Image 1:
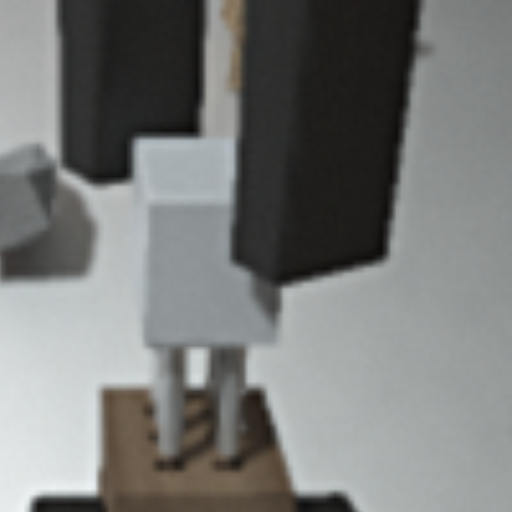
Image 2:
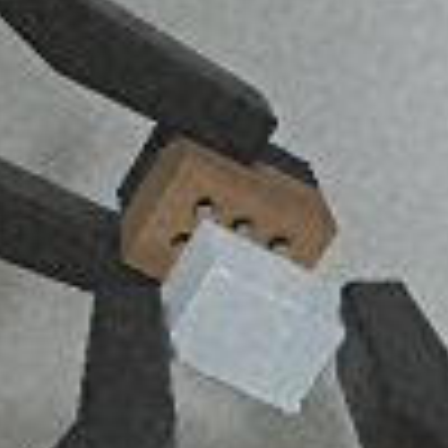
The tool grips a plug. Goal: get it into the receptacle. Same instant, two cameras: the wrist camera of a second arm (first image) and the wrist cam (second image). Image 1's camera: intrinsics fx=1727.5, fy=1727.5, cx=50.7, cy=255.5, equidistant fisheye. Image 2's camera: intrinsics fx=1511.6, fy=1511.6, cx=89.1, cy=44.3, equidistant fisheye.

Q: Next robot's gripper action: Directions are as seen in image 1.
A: It's lined up and straight, so push it straight in.
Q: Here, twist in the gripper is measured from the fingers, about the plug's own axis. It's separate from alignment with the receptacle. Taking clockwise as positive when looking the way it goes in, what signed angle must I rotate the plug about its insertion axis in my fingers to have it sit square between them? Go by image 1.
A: -29.5°
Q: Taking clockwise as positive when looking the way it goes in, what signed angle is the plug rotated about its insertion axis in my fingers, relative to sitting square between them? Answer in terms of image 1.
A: 29.5°
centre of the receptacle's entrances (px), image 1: (193, 436)
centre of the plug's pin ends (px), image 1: (194, 422)
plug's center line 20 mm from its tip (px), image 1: (205, 212)
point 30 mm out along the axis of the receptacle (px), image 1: (209, 115)
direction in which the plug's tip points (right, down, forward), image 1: [-0.01, 0.93, 0.37]
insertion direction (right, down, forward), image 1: [-0.01, 0.93, 0.37]
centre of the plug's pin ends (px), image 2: (231, 250)
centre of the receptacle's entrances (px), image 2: (231, 246)
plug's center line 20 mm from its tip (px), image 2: (250, 326)
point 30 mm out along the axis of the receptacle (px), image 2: (260, 364)
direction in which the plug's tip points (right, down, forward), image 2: [-0.01, -0.27, 0.96]
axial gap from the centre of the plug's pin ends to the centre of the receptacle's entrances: 1.4 mm
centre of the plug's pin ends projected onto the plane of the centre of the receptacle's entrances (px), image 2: (230, 245)
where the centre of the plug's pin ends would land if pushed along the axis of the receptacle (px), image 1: (193, 436)
